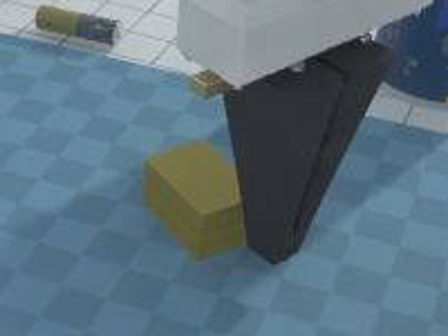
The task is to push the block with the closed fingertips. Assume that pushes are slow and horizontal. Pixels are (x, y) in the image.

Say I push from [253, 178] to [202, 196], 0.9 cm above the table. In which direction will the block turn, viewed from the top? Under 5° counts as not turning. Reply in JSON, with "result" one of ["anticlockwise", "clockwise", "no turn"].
{"result": "anticlockwise"}
